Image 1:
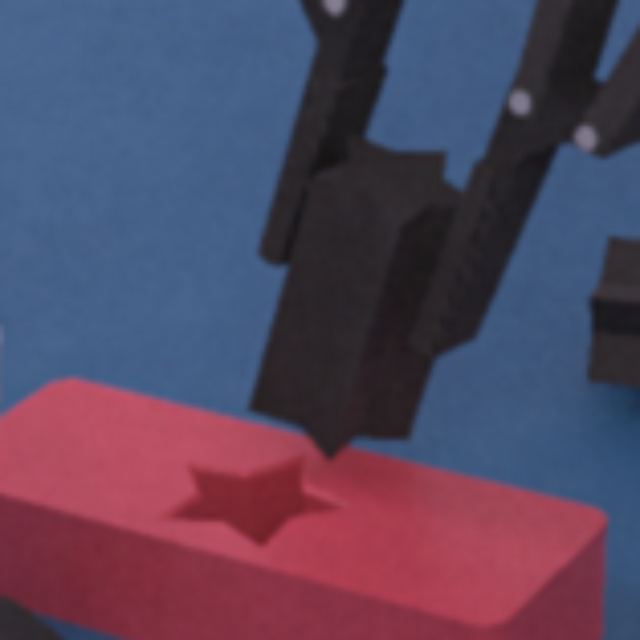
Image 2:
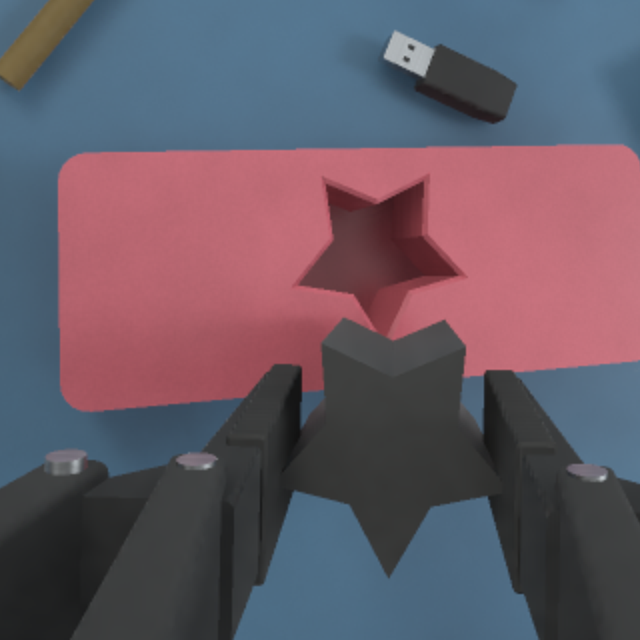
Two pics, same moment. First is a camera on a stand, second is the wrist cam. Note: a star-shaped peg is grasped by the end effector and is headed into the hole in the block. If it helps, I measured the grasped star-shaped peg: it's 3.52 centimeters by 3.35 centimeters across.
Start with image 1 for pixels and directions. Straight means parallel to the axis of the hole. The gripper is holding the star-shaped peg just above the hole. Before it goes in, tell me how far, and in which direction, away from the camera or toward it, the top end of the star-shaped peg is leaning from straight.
9 degrees, toward the camera
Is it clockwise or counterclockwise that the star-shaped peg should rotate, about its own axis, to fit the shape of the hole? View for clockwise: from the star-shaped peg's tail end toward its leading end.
counterclockwise
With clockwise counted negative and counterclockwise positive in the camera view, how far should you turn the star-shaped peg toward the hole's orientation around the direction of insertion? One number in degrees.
+4°
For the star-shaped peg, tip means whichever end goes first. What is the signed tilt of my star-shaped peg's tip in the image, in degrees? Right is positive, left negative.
-14°
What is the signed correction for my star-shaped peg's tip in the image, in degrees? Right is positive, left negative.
14°
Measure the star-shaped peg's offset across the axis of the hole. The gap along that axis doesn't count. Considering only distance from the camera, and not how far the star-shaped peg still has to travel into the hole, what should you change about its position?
Move it closer to the camera
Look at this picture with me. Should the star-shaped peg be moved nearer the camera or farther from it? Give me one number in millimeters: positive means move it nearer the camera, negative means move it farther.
+24 mm
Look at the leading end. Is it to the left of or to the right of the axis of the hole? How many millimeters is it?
16 mm right
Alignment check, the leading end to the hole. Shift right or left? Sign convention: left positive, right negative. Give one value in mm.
+16
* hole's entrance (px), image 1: [253, 497]
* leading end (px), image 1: [327, 410]
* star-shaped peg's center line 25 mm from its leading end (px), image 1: [356, 315]
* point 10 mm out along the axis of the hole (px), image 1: [252, 454]
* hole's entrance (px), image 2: [380, 252]
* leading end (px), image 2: [392, 389]
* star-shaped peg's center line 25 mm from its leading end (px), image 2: [392, 408]
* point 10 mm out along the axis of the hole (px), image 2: [393, 251]
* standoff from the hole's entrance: 7 mm
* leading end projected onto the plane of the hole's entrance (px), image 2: [383, 384]
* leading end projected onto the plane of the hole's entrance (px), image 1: [328, 441]
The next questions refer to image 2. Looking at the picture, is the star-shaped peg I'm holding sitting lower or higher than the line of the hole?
lower
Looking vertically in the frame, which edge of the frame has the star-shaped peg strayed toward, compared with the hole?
The bottom edge
